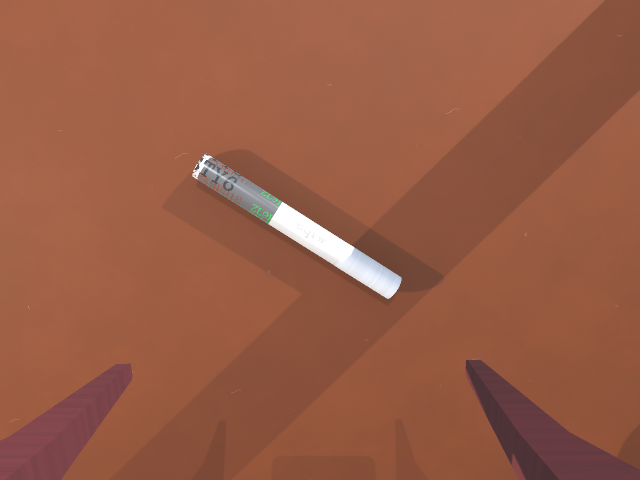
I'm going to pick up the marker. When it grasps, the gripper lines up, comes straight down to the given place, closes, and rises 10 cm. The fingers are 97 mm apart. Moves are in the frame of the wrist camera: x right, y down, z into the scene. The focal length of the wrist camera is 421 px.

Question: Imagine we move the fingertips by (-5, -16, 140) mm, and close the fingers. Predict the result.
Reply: A finger hits the marker on the way in.

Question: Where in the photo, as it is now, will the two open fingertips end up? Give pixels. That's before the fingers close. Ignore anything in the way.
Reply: (223, 276) and (379, 273)
